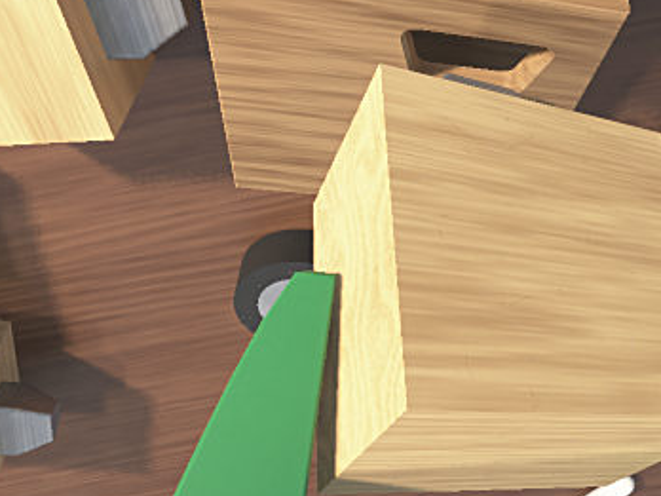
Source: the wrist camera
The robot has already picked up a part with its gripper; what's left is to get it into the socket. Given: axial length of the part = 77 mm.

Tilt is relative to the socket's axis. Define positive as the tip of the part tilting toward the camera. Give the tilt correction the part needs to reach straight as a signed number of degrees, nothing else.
6
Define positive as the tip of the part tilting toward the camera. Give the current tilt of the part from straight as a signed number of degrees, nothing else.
-6
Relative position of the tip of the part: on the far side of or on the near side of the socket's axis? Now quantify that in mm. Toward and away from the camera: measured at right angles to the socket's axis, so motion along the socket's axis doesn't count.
2.6 mm to the far side
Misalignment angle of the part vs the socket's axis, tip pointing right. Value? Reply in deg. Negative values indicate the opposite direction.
-6
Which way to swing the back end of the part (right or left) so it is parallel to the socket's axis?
left
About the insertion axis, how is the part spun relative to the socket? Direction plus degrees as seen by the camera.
CW 14°
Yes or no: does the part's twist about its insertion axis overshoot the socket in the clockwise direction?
Yes
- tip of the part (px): (472, 95)
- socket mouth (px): (472, 67)
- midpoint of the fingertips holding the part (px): (510, 301)
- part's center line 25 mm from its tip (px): (488, 190)
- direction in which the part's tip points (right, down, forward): [-0.13, -0.84, 0.52]
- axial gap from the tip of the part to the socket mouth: 5.6 mm
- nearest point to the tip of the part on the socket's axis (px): (472, 88)
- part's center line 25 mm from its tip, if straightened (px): (473, 198)
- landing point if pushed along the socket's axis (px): (472, 74)
